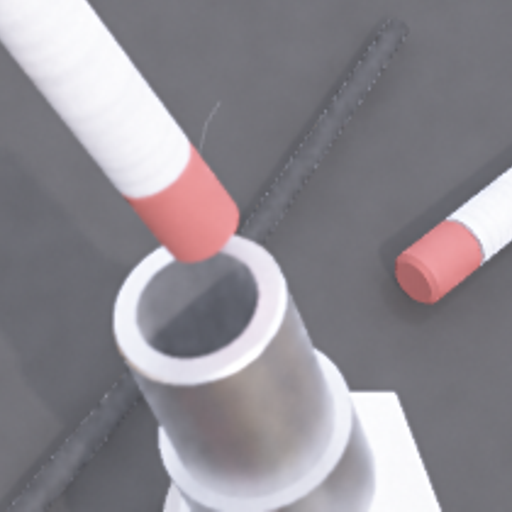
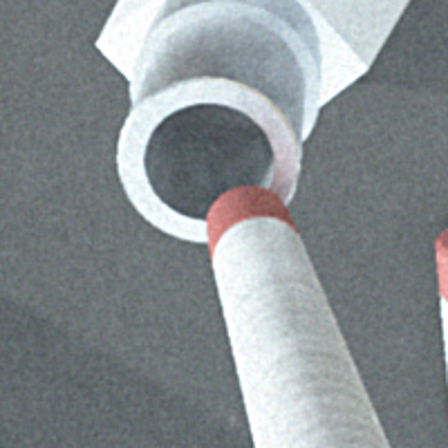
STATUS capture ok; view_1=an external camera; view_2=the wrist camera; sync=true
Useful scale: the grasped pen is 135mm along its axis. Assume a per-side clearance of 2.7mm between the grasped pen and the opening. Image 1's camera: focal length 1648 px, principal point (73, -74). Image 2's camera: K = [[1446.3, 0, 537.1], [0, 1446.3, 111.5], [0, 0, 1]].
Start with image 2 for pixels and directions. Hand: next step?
Tilt the grasped pen's tail end 8° left and 8° to the far side, pivoting on its leading end. Shift the grasped pen 0.57 cm left and 0.54 cm to the near side. Then slide it straight in.
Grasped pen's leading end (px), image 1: (205, 233)
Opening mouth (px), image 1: (196, 303)
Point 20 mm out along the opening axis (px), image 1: (145, 198)
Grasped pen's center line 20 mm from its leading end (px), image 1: (124, 127)
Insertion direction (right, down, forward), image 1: [0.33, 0.72, 0.60]
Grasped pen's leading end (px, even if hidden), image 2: (247, 223)
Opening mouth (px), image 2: (209, 163)
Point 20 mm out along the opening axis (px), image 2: (193, 234)
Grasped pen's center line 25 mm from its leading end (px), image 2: (271, 296)
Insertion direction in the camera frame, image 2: [-0.12, -0.35, 0.93]
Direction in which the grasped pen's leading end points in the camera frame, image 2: [-0.29, -0.23, 0.93]
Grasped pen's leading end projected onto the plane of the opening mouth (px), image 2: (249, 211)
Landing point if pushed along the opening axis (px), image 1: (212, 249)
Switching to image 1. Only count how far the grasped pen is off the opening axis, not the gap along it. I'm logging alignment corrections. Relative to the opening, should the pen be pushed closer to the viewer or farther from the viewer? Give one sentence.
It should be pushed closer to the viewer.
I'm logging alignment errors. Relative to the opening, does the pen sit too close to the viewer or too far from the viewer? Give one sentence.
It sits too far from the viewer.
